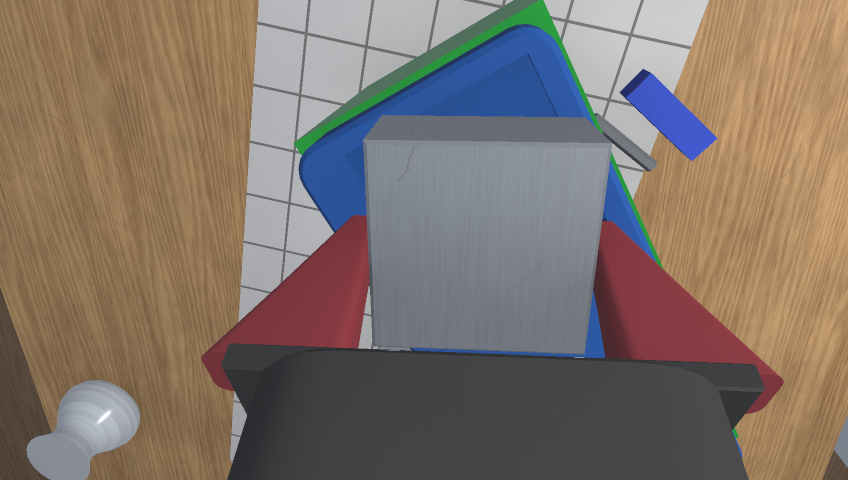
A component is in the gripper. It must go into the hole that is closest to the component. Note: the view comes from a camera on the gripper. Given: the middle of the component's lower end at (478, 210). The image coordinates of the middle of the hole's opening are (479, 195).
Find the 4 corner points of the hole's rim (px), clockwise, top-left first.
(344, 155), (528, 53), (614, 236), (440, 310)

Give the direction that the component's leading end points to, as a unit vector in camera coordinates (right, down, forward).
[0.07, -0.39, 0.92]

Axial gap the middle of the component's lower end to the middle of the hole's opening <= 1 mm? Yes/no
no

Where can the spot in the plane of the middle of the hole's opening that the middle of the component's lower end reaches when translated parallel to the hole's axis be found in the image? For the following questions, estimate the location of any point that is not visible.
(479, 200)

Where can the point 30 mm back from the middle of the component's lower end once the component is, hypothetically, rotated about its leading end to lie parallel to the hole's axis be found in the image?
(476, 252)

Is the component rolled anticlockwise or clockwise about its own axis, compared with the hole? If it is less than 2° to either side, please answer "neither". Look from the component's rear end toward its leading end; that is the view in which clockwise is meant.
clockwise

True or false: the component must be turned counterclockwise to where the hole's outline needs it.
True

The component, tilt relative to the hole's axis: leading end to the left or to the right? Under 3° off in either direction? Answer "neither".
neither

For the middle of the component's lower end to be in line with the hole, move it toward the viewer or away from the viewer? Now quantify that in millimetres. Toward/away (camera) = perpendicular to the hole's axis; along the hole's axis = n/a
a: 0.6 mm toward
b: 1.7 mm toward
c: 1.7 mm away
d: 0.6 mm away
b
